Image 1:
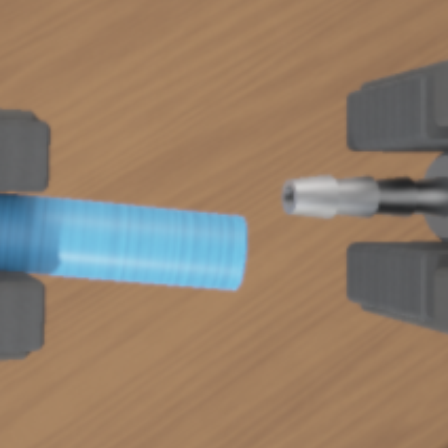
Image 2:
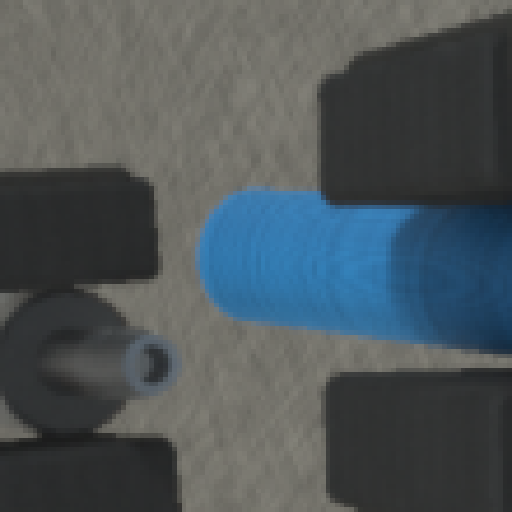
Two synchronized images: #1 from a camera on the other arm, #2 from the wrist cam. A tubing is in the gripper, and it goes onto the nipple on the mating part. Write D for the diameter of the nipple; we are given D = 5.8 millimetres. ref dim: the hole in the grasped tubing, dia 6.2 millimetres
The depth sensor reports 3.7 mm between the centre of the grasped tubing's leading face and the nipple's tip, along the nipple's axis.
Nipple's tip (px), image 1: (289, 196)
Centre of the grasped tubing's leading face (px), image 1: (240, 253)
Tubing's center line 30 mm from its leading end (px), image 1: (6, 232)
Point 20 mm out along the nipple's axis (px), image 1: (139, 196)
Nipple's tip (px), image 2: (152, 364)
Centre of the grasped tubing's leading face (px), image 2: (251, 255)
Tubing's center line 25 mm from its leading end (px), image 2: (462, 274)
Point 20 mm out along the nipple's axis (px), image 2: (239, 367)
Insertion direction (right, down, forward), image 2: [-0.34, 0.02, 0.94]
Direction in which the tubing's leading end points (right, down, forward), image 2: [-0.56, -0.07, 0.83]
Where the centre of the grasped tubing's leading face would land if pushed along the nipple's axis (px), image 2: (235, 256)
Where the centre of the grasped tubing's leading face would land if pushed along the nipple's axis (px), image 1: (264, 252)
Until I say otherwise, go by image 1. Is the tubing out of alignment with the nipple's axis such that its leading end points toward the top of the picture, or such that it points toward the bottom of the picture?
Down
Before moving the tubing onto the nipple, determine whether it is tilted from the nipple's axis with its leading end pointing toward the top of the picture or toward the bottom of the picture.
Down
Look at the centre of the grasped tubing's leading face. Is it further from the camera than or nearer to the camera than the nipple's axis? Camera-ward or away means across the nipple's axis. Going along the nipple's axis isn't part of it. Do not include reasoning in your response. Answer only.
Further
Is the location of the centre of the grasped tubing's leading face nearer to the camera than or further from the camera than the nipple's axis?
Further
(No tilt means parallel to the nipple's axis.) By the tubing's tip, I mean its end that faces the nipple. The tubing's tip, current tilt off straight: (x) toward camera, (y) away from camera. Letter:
x
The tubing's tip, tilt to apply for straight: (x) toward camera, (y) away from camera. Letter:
y
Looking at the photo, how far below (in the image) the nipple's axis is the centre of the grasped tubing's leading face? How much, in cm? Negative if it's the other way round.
0.74
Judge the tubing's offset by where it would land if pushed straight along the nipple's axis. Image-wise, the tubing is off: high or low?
Low
